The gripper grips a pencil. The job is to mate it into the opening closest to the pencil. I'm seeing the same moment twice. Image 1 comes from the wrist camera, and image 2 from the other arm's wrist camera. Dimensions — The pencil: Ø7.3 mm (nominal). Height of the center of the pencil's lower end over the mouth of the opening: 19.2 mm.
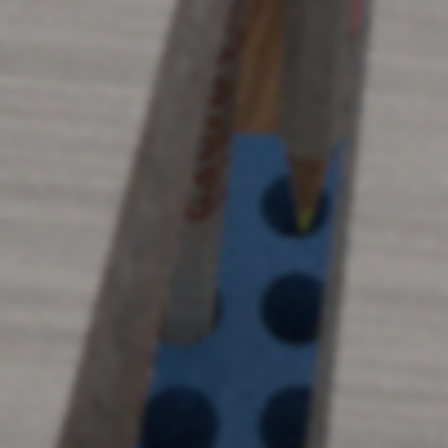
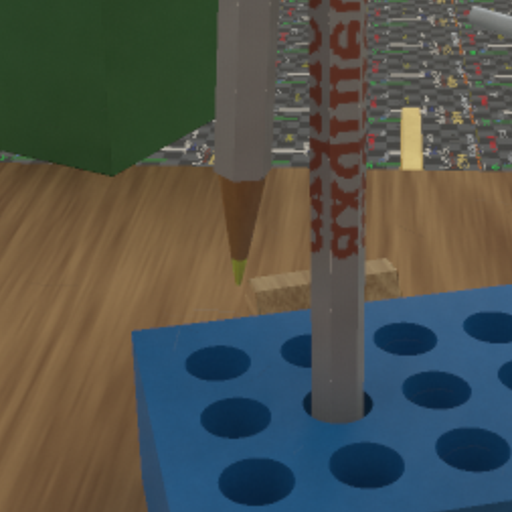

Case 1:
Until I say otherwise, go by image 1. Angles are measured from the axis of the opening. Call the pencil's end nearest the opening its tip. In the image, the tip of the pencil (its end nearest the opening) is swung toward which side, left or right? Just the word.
right
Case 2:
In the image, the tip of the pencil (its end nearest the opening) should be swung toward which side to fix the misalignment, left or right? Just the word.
left
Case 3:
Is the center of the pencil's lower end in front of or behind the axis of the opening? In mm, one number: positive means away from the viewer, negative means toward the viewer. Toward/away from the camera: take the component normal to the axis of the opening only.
-1.4
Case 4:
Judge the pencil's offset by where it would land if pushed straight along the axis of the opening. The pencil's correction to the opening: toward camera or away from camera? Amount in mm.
Away from camera, 1.4 mm.
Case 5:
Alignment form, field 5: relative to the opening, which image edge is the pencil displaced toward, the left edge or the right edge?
Left edge
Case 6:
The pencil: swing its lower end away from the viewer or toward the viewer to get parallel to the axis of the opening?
away
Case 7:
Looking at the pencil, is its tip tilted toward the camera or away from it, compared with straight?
toward
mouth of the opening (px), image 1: x=297, y=308
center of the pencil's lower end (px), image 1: x=303, y=227
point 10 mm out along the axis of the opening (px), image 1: x=305, y=262
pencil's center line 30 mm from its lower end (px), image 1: x=316, y=48
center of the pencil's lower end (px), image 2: x=238, y=284
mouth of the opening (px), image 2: x=235, y=417
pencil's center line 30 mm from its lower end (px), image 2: x=246, y=64
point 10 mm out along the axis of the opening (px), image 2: x=233, y=352
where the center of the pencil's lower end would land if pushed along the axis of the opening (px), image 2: x=242, y=411
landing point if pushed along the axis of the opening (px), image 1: x=288, y=317
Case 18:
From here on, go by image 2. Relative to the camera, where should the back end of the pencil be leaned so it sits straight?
Away from the camera
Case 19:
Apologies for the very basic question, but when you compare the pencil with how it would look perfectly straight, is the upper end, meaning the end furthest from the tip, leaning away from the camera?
No
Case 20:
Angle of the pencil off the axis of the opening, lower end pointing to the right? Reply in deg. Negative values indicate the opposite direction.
-4
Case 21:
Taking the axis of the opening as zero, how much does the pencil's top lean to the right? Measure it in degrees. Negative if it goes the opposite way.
4
